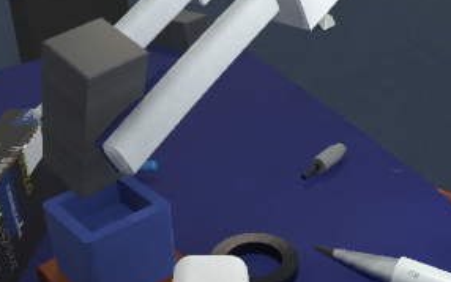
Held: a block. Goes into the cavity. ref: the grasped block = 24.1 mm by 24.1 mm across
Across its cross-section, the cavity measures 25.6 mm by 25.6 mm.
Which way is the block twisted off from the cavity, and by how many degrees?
Counterclockwise, 8°
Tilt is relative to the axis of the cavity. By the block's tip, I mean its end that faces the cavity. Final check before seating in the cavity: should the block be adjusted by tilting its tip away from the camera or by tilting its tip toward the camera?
It should be adjusted by tilting its tip 18° toward the camera.
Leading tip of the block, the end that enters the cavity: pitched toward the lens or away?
Away
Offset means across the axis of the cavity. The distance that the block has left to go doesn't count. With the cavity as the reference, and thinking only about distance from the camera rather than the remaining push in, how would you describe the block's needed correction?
Closer to the camera
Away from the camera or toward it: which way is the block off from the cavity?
away
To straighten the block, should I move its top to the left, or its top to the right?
Top to the left
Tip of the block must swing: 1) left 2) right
2
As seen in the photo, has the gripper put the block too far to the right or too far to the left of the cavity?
It has put it too far to the left.
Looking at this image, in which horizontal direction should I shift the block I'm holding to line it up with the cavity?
To the right.
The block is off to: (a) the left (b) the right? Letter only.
a
